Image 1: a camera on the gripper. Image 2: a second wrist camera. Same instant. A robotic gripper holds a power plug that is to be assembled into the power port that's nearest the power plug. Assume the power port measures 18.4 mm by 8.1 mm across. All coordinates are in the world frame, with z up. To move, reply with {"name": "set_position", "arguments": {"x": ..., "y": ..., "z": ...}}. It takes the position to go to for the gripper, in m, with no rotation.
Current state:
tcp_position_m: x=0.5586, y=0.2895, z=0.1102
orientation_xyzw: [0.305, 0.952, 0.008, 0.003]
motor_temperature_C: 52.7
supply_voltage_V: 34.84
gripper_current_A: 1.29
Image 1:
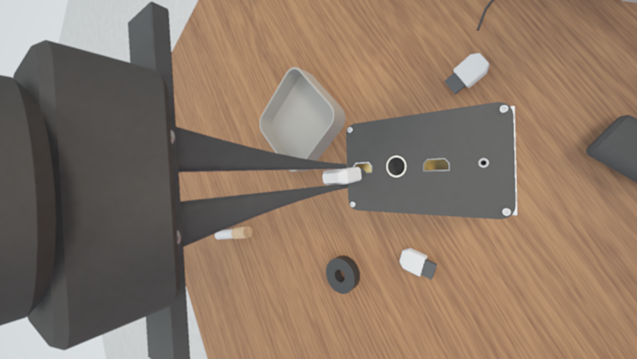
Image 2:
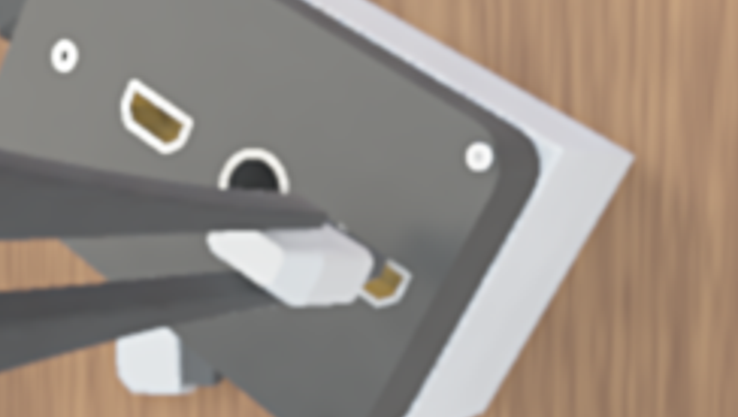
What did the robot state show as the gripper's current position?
x=0.5586, y=0.2895, z=0.1102
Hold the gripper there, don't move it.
{"name": "set_position", "arguments": {"x": 0.5586, "y": 0.2895, "z": 0.1102}}
